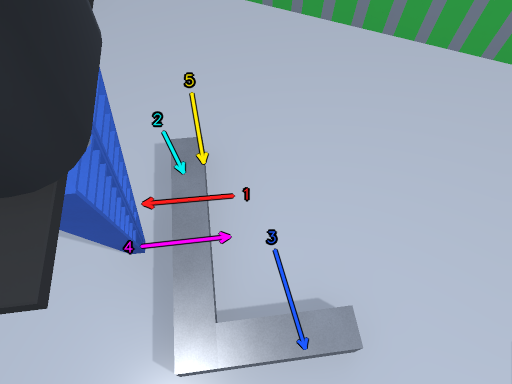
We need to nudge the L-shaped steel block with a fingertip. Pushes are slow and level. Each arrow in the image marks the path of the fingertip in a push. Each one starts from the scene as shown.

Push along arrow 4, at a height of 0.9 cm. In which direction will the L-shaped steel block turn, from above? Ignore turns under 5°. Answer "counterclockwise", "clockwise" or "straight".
clockwise

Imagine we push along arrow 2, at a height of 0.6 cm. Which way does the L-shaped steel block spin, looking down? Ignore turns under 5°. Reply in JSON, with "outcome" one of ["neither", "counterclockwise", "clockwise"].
{"outcome": "neither"}

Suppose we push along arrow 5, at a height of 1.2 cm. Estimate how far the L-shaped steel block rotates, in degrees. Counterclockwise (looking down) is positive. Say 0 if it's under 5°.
0
